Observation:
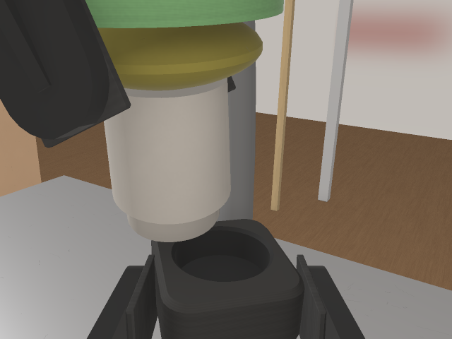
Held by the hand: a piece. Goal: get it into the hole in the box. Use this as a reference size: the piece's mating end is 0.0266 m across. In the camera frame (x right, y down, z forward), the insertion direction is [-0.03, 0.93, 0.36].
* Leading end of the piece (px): (174, 216)
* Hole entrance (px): (222, 250)
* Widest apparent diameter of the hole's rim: 95 px
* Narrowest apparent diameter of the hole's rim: 51 px
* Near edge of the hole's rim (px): (225, 279)
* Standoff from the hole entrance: 8 mm
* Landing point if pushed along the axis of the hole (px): (174, 239)
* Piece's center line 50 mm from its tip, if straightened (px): (171, 37)
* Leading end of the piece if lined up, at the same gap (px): (223, 226)

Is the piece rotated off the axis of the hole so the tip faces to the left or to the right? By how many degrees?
Right, 3 deg

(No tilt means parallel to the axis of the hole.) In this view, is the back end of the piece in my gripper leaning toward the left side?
Yes

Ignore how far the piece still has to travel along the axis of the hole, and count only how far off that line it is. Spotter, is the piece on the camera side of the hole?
No

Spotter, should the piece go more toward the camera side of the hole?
Yes

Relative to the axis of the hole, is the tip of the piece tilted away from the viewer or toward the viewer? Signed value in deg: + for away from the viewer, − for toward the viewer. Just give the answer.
6
